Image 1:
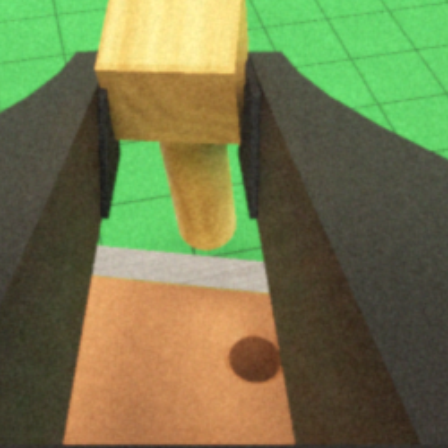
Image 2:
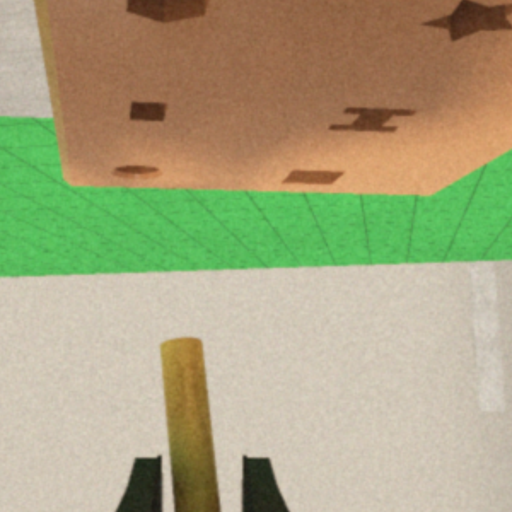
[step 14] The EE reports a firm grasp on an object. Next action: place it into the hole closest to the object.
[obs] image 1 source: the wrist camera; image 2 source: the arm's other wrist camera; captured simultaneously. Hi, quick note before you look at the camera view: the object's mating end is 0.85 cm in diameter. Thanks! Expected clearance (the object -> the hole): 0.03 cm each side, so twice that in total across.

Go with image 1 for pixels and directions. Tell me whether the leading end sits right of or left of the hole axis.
Left
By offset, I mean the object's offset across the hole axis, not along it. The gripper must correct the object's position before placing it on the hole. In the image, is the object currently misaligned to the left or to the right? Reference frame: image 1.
To the left
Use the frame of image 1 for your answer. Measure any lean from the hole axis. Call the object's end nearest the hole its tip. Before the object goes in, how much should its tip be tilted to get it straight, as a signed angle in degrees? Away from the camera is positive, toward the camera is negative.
-14°
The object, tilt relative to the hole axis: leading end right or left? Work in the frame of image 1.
Right
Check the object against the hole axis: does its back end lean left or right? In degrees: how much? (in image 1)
5° left
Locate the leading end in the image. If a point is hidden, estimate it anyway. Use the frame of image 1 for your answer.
[207, 223]
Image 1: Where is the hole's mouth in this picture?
[255, 355]
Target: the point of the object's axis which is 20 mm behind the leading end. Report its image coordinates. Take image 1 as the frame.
[194, 152]
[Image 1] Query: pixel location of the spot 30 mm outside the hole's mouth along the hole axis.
[266, 244]
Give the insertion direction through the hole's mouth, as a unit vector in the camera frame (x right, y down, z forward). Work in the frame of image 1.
[0.00, 0.76, 0.65]
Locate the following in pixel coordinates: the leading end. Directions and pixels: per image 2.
[181, 343]
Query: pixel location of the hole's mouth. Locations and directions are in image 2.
[137, 172]
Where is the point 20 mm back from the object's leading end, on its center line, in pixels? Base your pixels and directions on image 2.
[191, 447]
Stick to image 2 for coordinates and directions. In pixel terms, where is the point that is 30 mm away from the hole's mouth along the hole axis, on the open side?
[135, 319]
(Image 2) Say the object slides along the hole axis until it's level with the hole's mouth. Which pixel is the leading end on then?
[181, 172]
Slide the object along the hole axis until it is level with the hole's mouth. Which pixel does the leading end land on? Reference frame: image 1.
[202, 355]
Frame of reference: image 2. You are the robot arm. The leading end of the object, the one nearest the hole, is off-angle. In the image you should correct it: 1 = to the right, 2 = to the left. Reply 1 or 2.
1
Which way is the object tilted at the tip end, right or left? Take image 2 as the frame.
Left
